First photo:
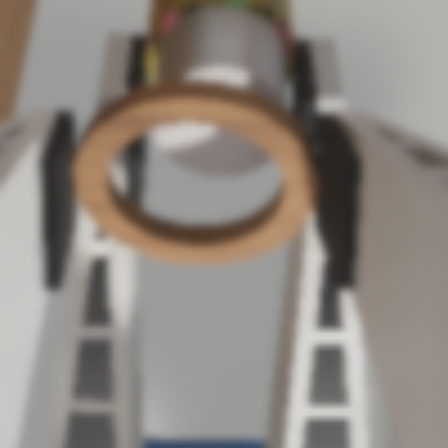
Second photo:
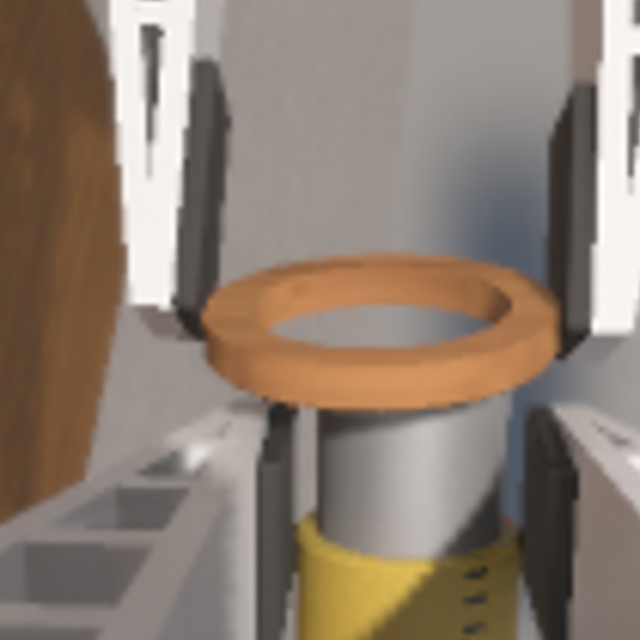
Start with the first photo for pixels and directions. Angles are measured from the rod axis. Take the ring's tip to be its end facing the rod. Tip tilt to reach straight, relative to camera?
7.7° away from the camera.

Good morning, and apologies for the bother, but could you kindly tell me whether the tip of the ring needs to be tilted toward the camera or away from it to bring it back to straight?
Away

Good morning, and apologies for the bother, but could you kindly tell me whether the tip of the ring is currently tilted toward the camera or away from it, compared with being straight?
Toward

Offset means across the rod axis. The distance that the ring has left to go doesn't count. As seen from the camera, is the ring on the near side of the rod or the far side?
far

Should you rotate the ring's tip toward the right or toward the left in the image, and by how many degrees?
Toward the left, 2.4°

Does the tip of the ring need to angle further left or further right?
Further left

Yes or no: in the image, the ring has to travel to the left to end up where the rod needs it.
No

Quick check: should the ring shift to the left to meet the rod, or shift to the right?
It should shift to the right.
